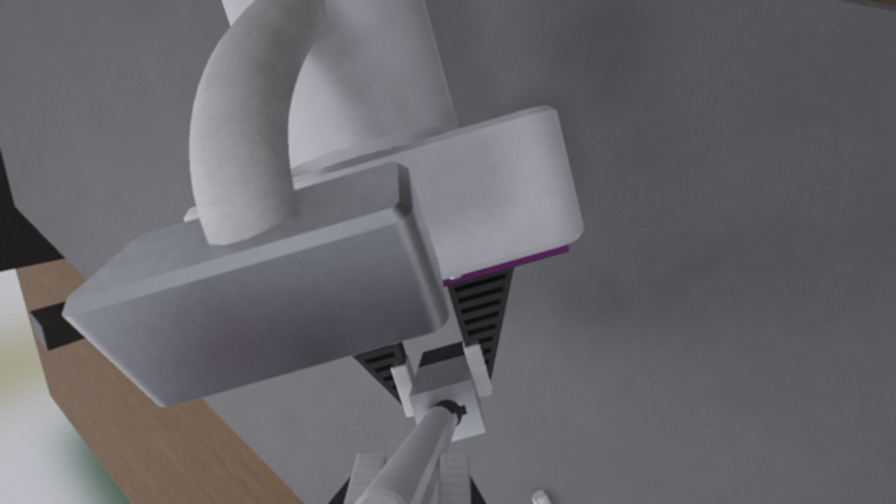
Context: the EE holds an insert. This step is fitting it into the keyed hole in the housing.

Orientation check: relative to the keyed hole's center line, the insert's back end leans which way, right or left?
Left
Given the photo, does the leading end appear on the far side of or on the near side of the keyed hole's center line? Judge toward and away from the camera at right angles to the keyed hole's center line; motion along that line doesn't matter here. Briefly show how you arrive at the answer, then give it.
Leading end at (438, 421), keyed hole at (447, 414)
Gap along the axis ≈ 3.0 mm
Pushed straight in, it lands at (439, 417)
Its miss has a component of 3.4 px to the far side
Scale that way ≈ 2.74 px/mm
Offset = 3.4 / 2.74 = 1.2 mm
So: Far side
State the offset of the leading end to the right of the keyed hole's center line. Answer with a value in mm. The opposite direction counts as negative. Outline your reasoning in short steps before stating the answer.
Leading end at (438, 421), keyed hole at (447, 414)
Gap along the axis ≈ 3.0 mm
Pushed straight in, it lands at (439, 417)
Its miss has a component of 7.6 px left
Scale that way ≈ 2.77 px/mm
Offset = 7.6 / 2.77 = 2.7 mm
So: -2.7
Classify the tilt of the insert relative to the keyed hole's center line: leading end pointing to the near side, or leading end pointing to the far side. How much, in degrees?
Far side, 13°
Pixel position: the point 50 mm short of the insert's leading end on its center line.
(413, 466)
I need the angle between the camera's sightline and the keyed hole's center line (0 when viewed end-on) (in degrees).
24°
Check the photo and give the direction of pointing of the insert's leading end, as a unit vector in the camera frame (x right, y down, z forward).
[0.09, 0.21, 0.97]
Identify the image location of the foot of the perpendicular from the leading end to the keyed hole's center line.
(446, 418)
